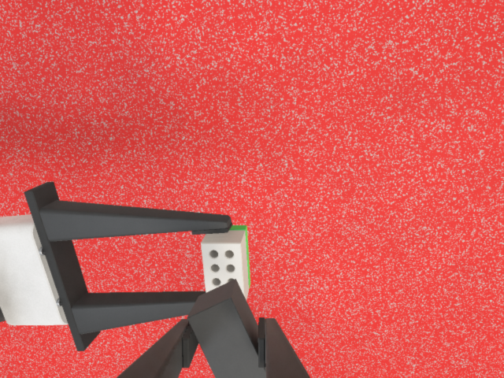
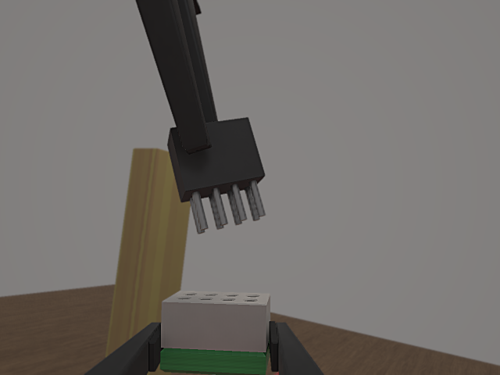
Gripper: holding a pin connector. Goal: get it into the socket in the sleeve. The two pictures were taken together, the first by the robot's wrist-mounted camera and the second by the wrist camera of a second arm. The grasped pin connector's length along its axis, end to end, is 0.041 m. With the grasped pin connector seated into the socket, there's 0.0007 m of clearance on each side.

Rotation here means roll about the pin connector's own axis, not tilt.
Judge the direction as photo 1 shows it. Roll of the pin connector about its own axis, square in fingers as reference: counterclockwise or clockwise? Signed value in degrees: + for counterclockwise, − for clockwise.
25
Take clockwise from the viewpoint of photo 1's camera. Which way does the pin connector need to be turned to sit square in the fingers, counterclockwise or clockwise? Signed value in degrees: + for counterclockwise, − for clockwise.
-25
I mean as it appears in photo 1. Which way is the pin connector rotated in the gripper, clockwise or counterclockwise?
Counterclockwise
